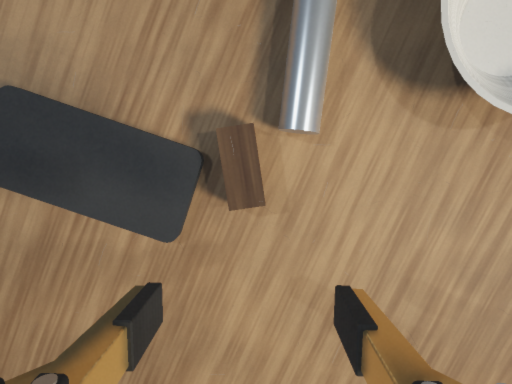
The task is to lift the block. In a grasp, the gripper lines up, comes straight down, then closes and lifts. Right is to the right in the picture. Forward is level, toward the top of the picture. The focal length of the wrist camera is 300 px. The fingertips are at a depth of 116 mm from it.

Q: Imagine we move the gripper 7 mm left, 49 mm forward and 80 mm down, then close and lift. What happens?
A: It's held firmly, and lifts cleanly.

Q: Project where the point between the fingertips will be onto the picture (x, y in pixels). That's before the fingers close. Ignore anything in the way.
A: (242, 168)

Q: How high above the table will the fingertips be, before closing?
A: 13 mm

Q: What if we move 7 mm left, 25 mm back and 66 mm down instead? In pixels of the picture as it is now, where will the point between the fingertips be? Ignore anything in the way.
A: (240, 289)

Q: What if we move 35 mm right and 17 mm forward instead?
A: (341, 260)

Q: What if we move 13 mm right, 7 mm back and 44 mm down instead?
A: (275, 276)

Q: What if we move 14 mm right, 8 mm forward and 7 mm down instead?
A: (284, 276)
